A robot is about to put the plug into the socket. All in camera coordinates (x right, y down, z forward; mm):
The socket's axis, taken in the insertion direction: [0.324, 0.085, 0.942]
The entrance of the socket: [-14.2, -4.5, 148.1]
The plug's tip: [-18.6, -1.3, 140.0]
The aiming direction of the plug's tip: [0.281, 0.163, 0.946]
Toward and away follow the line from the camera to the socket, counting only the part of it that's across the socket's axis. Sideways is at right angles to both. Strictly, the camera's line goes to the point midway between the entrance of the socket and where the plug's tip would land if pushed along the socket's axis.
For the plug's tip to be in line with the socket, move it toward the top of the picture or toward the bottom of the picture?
up
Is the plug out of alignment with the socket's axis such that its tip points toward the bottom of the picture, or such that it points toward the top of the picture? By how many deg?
down, 5°
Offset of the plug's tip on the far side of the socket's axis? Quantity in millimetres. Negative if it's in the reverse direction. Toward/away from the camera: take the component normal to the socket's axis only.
0.6
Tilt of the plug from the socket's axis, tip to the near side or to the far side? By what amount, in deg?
far side, 1°
